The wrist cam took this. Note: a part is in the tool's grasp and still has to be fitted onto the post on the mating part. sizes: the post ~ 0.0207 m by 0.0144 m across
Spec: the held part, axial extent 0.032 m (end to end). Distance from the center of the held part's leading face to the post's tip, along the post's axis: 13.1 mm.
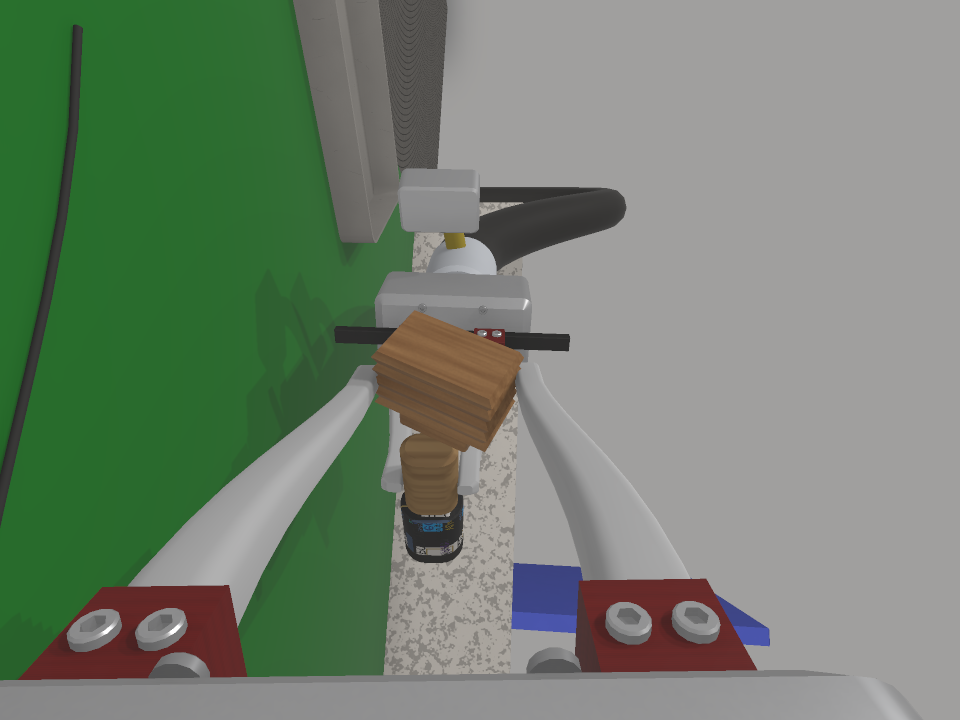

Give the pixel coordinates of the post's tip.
x=428, y=446
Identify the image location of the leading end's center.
x=444, y=418
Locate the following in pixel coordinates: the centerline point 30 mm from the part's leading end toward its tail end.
x=448, y=355
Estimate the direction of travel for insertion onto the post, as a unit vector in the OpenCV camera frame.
[-0.03, 0.70, 0.72]
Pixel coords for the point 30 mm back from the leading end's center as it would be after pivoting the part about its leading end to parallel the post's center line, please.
x=443, y=355
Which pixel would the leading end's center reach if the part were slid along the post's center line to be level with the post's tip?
x=445, y=441
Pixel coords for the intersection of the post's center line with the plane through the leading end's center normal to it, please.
x=427, y=423
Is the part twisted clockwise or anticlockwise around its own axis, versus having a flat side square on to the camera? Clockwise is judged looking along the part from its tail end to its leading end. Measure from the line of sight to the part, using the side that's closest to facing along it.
clockwise
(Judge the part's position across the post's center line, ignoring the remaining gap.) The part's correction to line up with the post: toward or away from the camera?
Toward
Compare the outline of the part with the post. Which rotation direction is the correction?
Counterclockwise
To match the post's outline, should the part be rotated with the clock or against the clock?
against
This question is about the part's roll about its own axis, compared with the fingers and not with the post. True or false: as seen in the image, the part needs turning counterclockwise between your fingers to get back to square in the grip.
True
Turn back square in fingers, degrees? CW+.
-26°
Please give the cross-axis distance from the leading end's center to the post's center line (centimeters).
0.6 cm
